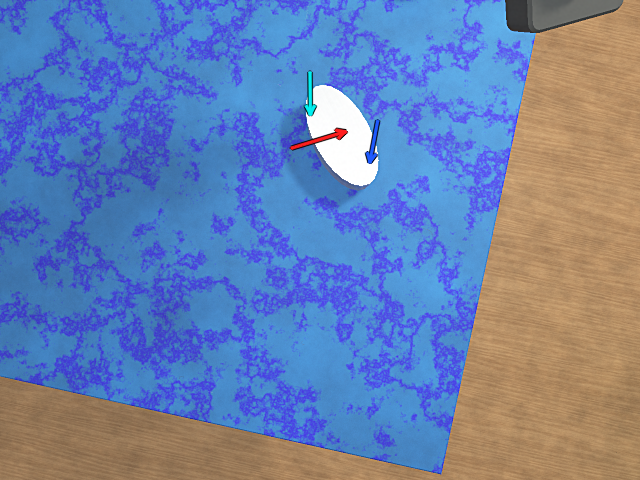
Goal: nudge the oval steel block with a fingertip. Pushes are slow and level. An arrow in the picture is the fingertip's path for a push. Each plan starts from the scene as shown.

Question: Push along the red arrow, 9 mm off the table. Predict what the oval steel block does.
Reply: It slides, and turns clockwise by about 35° (seen from above).

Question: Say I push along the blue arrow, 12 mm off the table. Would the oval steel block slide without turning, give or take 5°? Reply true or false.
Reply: false
